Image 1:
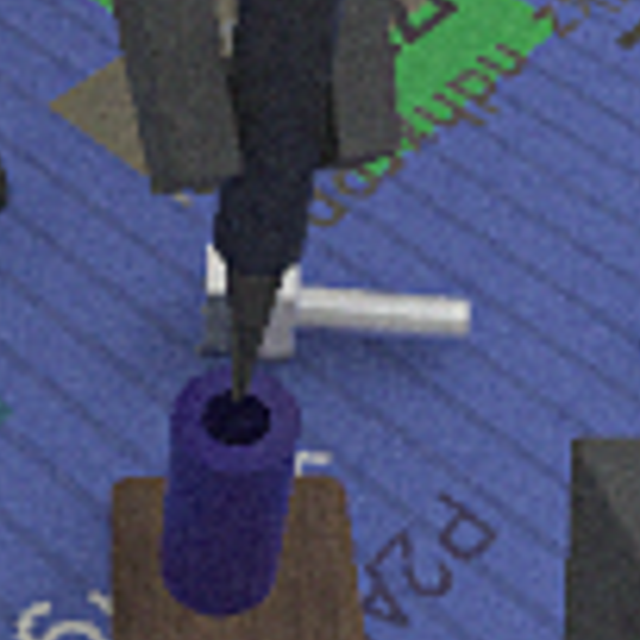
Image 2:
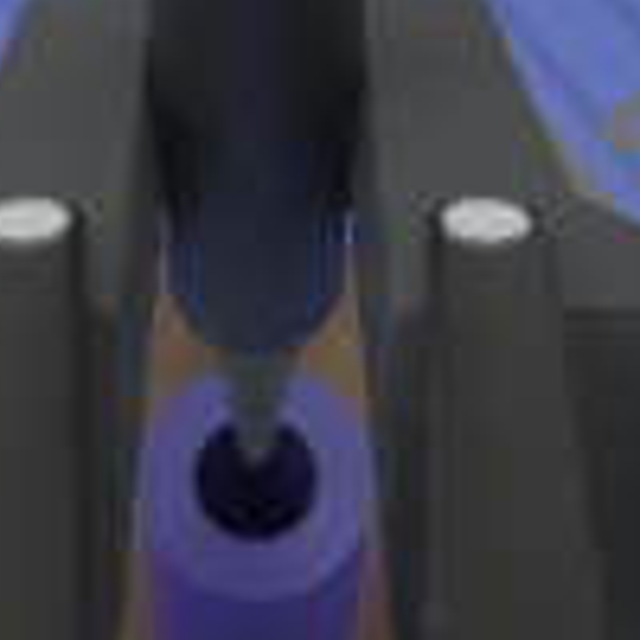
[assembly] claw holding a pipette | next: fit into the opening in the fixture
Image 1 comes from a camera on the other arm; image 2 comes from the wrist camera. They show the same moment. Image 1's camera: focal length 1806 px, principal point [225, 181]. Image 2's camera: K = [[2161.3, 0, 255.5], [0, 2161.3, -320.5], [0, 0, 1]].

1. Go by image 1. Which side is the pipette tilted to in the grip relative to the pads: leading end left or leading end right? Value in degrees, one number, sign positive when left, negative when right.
0
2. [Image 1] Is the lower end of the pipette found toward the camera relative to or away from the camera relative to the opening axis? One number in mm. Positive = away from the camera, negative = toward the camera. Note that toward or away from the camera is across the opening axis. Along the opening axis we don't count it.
0
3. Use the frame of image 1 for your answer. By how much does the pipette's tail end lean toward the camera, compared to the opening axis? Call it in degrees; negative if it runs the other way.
0
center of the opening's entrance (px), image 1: [236, 418]
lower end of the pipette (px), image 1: [239, 396]
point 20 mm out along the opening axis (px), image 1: [245, 347]
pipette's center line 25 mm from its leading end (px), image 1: [250, 304]
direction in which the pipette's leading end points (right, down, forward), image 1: [-0.07, 0.69, 0.72]
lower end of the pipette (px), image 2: [256, 453]
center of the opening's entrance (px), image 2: [255, 477]
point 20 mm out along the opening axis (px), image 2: [256, 397]
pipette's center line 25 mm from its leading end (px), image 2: [256, 345]
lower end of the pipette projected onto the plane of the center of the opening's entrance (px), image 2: [255, 477]
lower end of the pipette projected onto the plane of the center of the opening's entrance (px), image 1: [236, 418]
